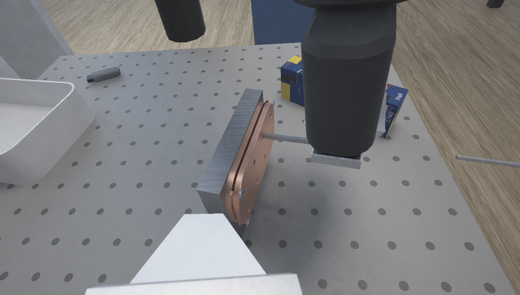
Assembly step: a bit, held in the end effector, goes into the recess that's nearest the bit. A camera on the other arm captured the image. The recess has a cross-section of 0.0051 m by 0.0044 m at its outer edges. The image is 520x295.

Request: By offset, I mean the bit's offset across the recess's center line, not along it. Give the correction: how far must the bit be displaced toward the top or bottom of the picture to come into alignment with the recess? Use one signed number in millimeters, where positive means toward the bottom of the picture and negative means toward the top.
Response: +1 mm
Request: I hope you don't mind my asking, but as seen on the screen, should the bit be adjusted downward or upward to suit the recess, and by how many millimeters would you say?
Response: Downward, 1 mm
